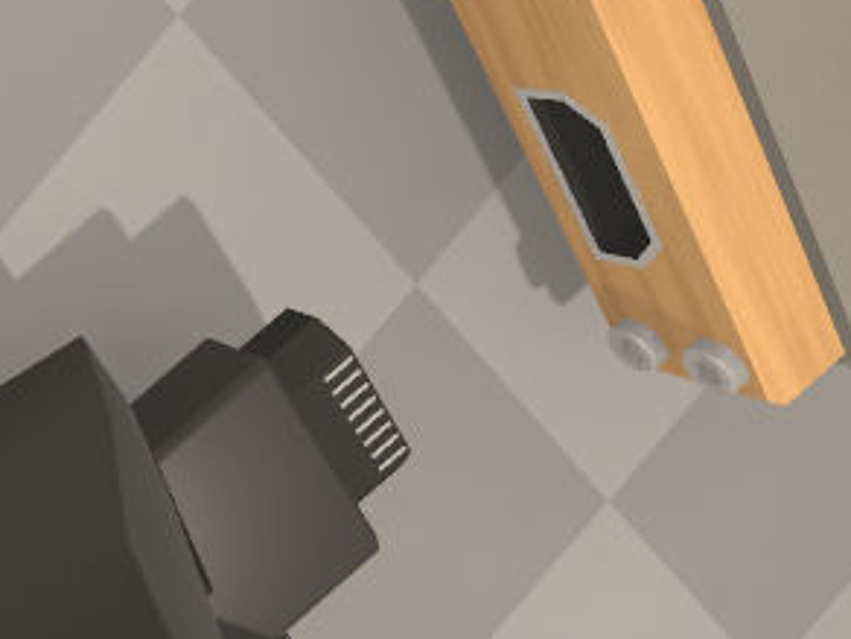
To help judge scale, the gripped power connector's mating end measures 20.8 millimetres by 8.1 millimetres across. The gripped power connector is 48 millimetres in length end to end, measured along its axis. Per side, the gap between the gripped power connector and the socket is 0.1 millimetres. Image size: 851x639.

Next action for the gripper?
It's lined up and straight, so push it straight in.
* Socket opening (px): (594, 181)
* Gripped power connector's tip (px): (357, 389)
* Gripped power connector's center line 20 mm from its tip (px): (210, 517)
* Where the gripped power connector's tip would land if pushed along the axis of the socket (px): (594, 181)
